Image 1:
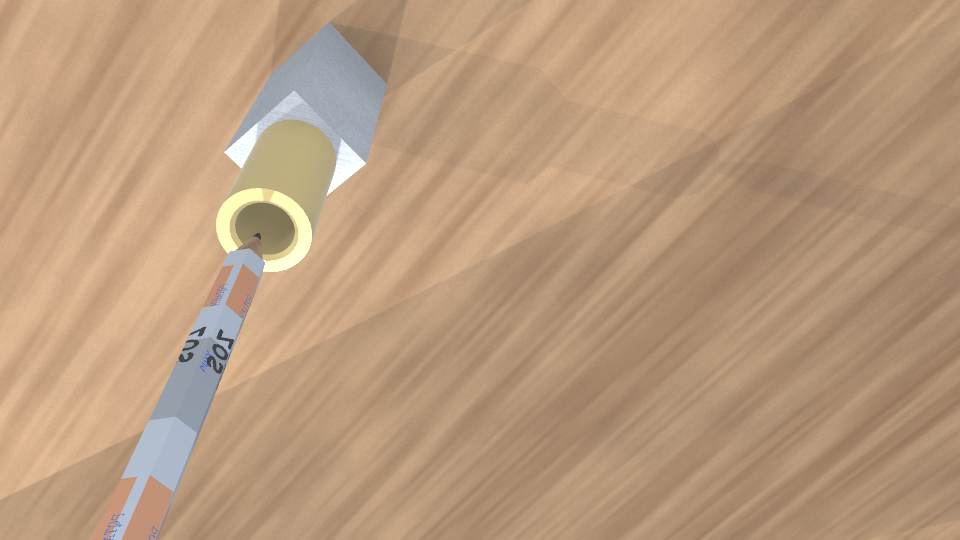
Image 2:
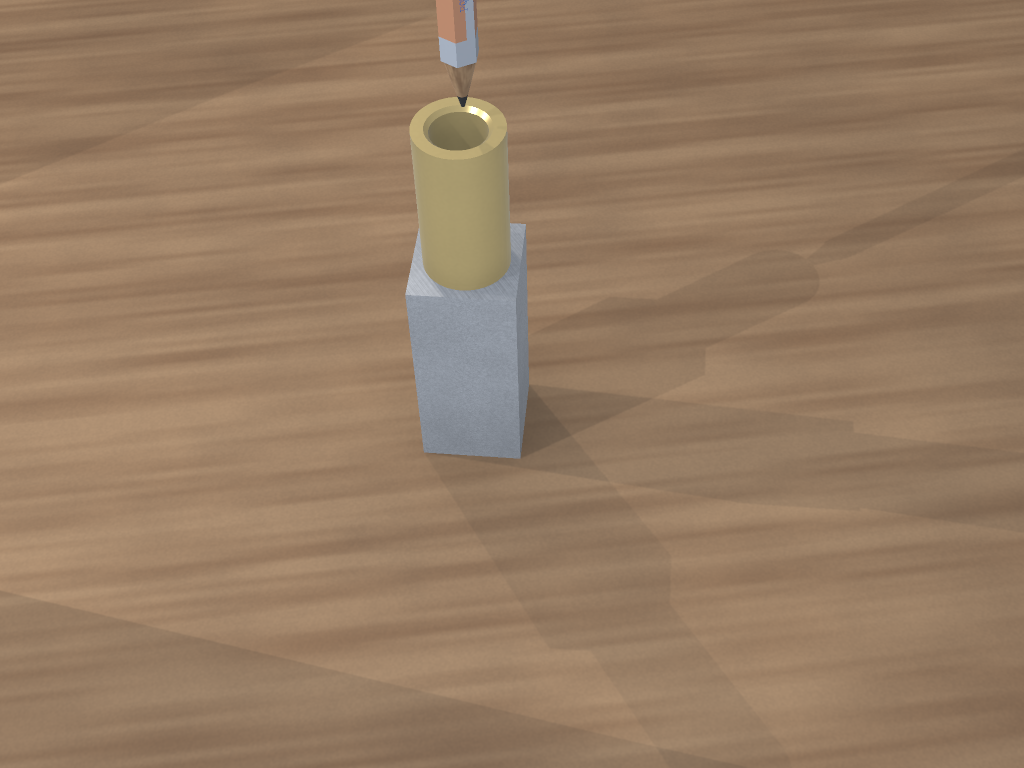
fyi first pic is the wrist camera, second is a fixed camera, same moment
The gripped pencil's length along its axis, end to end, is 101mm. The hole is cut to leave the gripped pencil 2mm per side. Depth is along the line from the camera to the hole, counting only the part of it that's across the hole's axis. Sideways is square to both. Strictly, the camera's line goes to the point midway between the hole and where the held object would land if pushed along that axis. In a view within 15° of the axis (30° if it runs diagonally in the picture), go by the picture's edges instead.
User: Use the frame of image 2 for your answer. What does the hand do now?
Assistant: It's lined up and straight, so slide it straight in.

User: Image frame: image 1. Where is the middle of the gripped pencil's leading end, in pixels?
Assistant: (258, 234)

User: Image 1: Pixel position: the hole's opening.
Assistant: (264, 231)

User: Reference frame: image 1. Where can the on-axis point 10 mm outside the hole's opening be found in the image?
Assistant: (253, 257)

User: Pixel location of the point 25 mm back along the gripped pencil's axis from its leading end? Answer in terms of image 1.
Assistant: (226, 307)

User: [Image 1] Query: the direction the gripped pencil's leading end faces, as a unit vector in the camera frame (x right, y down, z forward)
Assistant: [0.00, -0.52, 0.86]

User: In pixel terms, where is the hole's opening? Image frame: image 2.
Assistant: (458, 127)

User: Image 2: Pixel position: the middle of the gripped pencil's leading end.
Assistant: (463, 105)

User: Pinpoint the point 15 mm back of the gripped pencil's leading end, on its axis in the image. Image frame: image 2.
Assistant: (458, 38)

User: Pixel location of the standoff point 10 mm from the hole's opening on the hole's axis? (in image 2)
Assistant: (455, 84)

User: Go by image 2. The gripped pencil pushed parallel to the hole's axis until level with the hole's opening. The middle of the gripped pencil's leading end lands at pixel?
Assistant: (464, 123)

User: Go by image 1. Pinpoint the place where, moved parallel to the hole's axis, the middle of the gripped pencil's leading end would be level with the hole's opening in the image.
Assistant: (263, 224)
